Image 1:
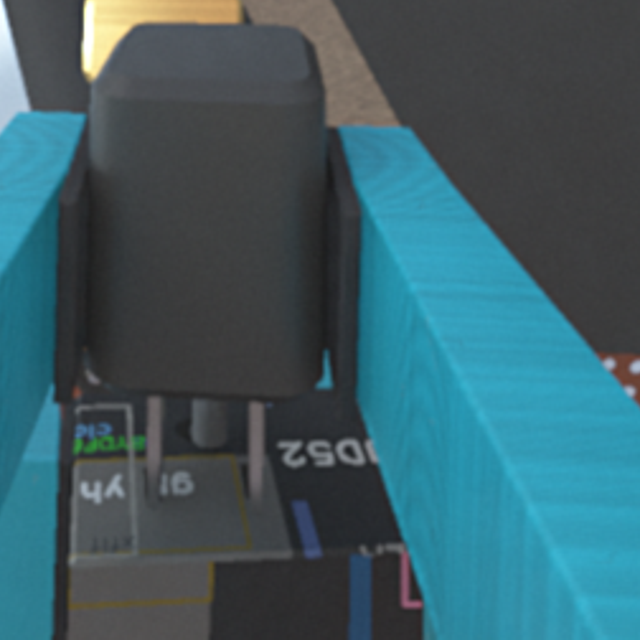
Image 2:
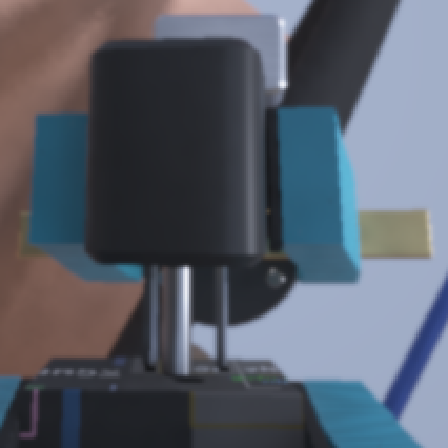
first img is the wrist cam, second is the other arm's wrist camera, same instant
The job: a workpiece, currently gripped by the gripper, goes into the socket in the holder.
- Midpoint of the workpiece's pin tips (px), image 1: (207, 468)
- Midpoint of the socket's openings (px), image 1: (197, 456)
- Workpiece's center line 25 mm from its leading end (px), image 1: (209, 270)
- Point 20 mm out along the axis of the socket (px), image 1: (200, 300)
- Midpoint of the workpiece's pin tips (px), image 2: (181, 369)
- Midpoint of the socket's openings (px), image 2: (187, 374)
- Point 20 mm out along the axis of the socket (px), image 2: (187, 249)
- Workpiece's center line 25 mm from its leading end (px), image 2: (182, 218)
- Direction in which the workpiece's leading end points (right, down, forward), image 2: [-0.02, 0.97, -0.23]
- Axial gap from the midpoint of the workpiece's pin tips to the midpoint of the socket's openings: 0.2 mm
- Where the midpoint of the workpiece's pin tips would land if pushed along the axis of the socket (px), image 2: (181, 371)
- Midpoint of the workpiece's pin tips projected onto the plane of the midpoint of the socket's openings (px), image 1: (207, 470)
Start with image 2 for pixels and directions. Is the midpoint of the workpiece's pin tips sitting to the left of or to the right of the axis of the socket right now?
Left
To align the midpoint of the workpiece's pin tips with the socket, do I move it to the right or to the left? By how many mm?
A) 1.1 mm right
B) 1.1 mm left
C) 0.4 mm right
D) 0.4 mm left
A
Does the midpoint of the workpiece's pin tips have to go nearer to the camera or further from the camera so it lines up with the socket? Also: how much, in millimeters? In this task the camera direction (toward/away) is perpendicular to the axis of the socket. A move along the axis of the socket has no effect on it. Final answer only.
Nearer, 2.8 mm
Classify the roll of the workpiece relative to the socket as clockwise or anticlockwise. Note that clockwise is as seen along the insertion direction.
Clockwise
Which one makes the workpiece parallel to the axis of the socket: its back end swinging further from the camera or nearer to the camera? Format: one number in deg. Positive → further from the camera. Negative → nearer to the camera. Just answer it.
0
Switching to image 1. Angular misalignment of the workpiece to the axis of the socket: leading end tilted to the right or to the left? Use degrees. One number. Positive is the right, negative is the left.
0
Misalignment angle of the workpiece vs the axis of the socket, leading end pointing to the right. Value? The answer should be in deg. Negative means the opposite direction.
0
